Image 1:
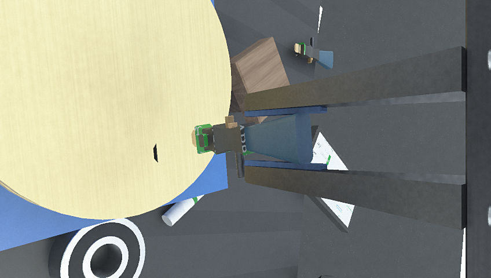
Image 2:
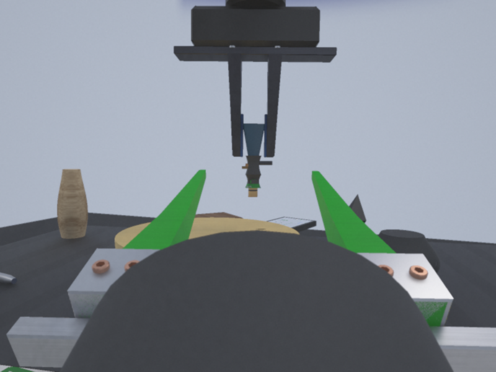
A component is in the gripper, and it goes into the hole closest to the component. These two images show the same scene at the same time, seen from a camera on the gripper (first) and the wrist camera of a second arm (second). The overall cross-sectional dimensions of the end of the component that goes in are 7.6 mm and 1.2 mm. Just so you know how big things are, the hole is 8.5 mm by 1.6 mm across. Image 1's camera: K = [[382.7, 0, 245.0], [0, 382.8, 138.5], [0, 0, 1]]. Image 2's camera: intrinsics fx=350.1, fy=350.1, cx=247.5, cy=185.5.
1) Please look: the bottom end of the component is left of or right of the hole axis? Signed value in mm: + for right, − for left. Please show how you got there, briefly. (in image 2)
Tip at (252, 197), hole at (261, 229)
Gap along the axis ≈ 25.4 mm
Pushed straight in, it lands at (252, 228)
Its miss has a component of 8.7 px left
Scale that way ≈ 1.24 px/mm
Offset = 8.7 / 1.24 = 7.0 mm
=> -7.0

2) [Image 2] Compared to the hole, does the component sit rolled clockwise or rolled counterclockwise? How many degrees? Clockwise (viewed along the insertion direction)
2 degrees counterclockwise

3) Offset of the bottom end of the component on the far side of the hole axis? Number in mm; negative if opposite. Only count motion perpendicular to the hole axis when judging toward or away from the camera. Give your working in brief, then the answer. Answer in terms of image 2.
Image 2: tip at (252, 197), hole at (261, 229)
Image 1: tip at (192, 138), hole at (155, 153)
Let g be the gap along the axis, d the offset away from image 2's camera, and s the offset to the right in image 2
s ≈ -7.0 mm
In image 2 it looks 25.3 mm out along the axis: 0.98 g + 0.2 d = 25.3
In image 1 it looks 15.6 mm out along the axis: 0.56 g + 0.83 d + 0.04 s = 15.6
Solving: g = 25.4 mm, d = 2.0 mm
=> 2.0

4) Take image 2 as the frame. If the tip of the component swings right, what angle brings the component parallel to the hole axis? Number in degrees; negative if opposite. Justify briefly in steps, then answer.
Tip at (252, 197)
50 mm back along its center line: (253, 134)
If it were straight, that would be at (253, 134)
The difference has a component of 0.1 px left
At about 1.26 px/mm, that's 0.1 / 1.26 = 0.1 mm
Its rear end leans asin(0.1 / 50) = 0° that way
=> 0
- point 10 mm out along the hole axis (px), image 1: (167, 153)
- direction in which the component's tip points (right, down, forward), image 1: [-0.74, 0.00, 0.67]
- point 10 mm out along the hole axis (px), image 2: (261, 216)
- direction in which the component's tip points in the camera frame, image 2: [-0.01, 1.00, 0.07]
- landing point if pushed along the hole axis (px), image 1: (159, 138)

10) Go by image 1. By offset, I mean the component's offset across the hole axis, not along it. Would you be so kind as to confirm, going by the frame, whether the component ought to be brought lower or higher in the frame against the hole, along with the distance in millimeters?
Lower, 7.0 mm

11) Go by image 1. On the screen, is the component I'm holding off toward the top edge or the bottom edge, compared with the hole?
top
